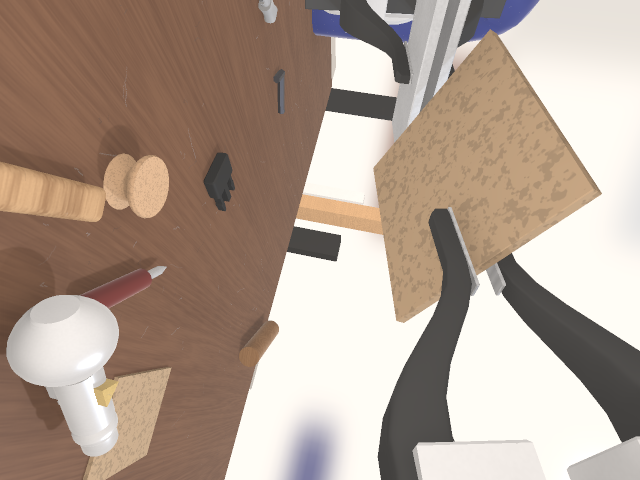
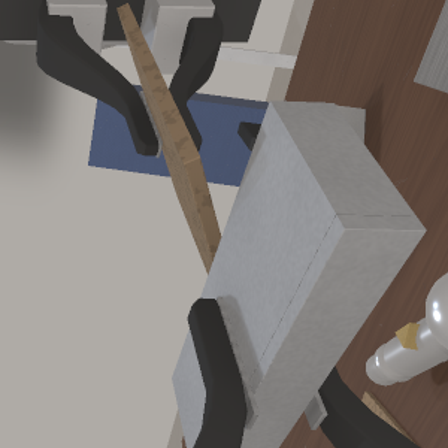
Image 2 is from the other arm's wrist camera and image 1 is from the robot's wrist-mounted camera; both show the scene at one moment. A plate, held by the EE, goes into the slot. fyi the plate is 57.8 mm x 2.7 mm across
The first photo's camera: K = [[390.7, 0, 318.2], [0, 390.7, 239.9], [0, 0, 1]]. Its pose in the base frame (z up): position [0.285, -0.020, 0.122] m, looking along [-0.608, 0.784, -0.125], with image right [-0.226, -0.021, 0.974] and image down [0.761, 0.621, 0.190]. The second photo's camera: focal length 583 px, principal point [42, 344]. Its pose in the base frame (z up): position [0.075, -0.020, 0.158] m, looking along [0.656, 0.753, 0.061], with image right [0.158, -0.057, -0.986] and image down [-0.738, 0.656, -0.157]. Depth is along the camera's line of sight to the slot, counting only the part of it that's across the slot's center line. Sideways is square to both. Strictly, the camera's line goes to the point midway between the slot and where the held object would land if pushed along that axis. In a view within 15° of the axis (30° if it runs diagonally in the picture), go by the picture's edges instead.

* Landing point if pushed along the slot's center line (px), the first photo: [424, 105]
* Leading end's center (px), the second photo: [225, 278]
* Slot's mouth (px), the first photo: [429, 92]
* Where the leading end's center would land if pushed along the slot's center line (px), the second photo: [228, 288]
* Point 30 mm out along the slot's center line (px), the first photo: [443, 150]
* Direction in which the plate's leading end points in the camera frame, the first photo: [-0.01, -0.78, 0.62]
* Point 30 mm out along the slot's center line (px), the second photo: [201, 177]
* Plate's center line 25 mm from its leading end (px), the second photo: [192, 201]
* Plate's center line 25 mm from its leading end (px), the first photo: [441, 159]
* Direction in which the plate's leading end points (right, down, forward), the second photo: [0.08, 0.76, -0.65]
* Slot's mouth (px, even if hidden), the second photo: [234, 269]
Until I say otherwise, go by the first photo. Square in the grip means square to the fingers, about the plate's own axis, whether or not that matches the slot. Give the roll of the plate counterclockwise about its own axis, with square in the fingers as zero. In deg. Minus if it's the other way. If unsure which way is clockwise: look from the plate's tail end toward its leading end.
-26.8
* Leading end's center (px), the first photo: [425, 110]
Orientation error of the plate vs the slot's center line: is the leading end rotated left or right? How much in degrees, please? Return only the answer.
3.1° left
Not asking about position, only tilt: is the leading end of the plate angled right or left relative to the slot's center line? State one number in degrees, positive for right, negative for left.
-3.1
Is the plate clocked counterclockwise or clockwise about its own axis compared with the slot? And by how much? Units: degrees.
26.9° clockwise
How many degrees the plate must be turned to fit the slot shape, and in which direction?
26.9° counterclockwise
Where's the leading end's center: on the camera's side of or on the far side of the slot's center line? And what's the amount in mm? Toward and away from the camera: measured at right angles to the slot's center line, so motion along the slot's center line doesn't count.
4.3 mm to the far side
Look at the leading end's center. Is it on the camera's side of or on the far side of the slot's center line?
Far side
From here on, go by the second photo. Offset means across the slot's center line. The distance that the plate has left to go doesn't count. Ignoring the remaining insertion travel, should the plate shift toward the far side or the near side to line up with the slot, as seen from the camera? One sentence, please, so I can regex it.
It should shift toward the near side.
